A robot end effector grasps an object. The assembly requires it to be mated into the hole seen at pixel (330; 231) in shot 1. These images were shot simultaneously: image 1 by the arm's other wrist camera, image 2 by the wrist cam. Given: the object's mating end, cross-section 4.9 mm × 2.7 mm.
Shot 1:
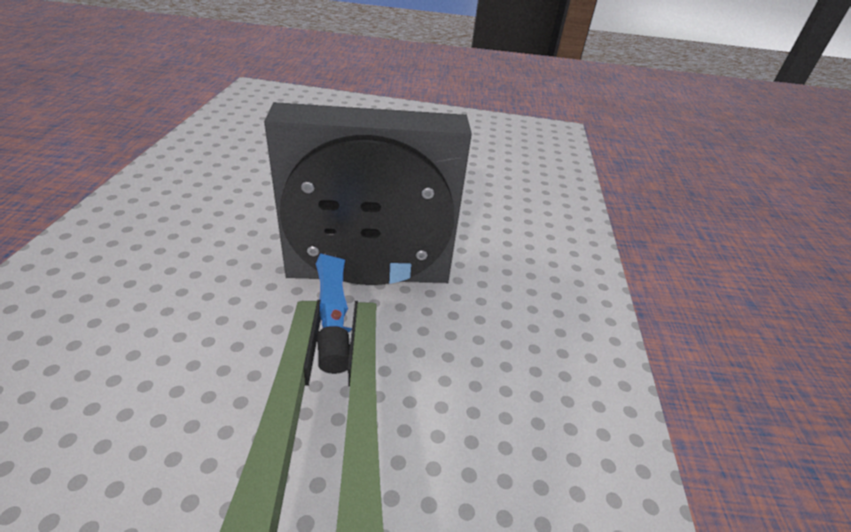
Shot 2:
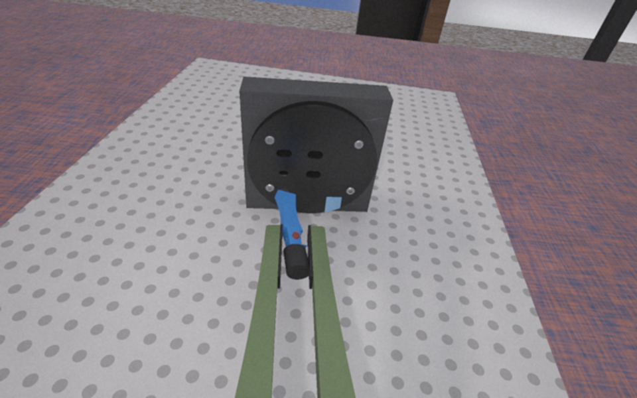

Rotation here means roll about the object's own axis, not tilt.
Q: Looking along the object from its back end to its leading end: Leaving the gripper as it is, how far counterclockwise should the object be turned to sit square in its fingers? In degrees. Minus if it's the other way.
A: +21
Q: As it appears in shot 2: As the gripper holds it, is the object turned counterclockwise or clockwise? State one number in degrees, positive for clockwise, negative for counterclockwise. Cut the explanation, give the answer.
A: +21
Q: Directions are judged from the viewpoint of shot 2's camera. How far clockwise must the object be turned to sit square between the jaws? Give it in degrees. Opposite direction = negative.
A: -21
